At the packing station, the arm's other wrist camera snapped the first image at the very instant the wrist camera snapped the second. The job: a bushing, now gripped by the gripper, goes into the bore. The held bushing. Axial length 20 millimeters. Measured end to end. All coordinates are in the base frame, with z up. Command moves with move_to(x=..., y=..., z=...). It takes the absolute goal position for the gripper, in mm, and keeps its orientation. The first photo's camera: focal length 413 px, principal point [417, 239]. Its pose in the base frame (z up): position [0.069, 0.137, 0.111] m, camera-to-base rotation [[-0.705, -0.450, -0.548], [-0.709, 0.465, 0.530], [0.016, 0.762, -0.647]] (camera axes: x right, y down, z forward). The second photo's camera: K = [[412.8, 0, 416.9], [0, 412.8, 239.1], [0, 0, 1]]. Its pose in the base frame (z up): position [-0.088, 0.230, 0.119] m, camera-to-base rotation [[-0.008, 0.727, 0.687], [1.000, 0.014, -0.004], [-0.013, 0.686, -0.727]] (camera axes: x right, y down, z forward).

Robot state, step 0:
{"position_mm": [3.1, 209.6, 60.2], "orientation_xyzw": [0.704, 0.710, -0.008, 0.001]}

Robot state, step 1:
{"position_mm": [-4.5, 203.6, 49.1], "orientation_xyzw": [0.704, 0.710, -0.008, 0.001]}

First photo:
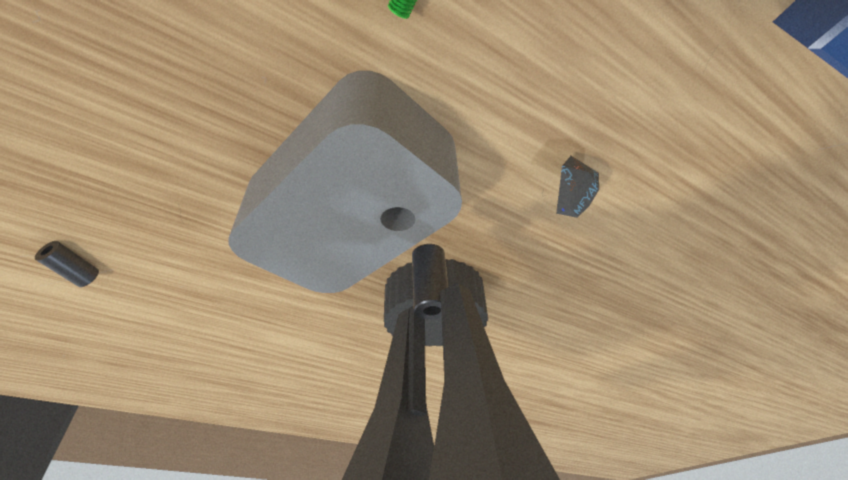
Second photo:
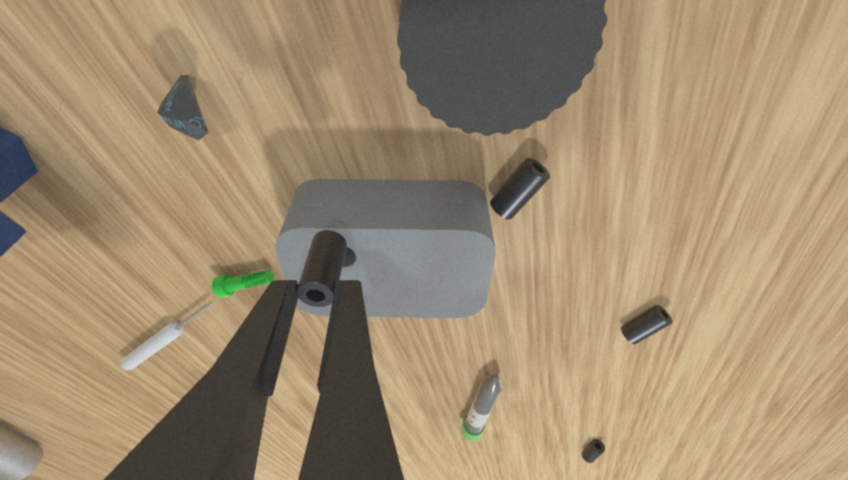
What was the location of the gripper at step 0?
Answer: [3.1, 209.6, 60.2]

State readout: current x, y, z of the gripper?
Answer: [-4.5, 203.6, 49.1]

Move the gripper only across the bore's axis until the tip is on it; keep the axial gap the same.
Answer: move_to(x=7.9, y=204.1, z=49.1)
